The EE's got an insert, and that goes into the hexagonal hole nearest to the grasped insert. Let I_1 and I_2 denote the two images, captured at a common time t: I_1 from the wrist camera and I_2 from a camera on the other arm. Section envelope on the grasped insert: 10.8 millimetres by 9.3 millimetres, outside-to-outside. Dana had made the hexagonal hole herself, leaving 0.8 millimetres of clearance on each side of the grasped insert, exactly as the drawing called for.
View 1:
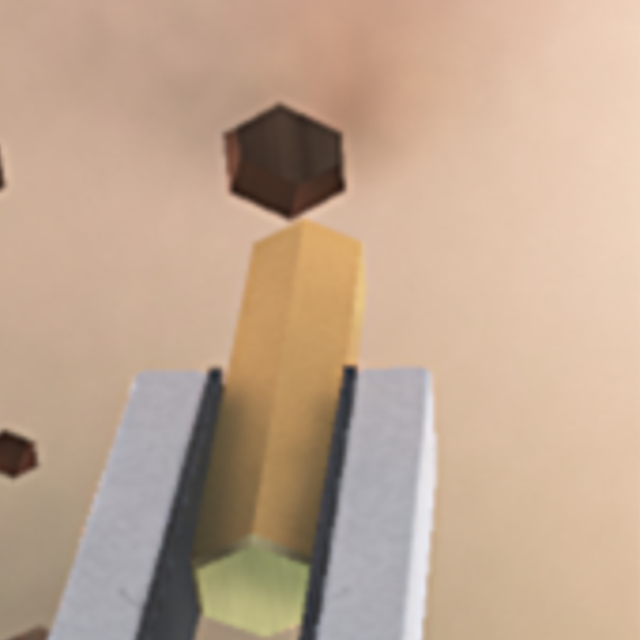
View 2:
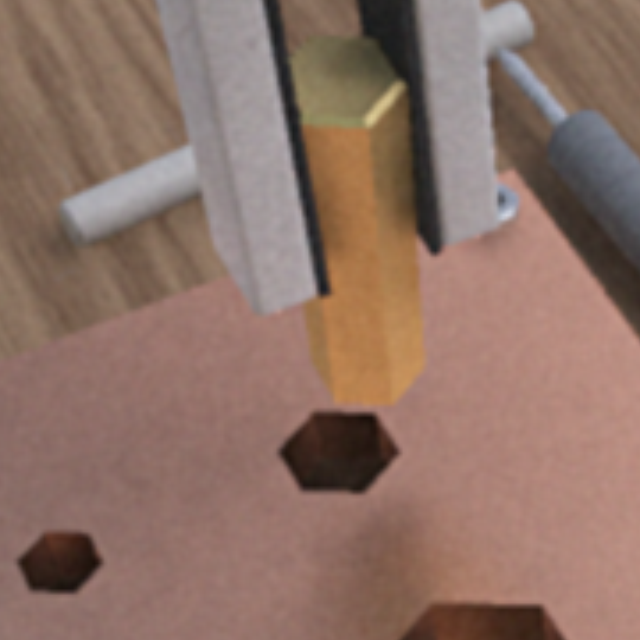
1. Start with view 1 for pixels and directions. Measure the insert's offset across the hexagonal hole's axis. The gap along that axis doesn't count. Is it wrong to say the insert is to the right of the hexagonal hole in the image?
No
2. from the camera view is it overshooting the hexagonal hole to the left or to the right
to the right
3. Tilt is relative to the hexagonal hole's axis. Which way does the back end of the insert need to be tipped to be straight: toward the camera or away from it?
The back end needs to be tipped toward the camera.
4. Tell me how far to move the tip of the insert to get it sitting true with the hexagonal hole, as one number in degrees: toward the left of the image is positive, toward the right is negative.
-2°
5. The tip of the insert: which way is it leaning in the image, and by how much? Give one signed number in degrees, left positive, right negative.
2°
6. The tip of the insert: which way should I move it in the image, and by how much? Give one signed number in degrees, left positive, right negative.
-2°
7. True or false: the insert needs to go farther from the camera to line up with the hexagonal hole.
False
